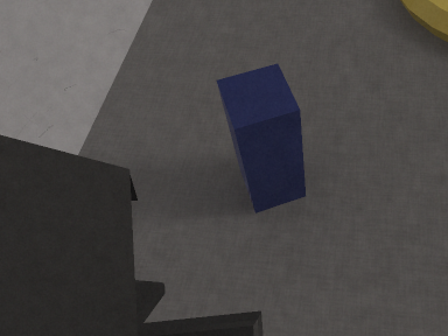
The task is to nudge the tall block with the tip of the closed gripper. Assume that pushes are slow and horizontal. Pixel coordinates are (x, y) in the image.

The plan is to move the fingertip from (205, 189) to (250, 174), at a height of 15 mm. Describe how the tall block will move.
It slides along with almost no turn.
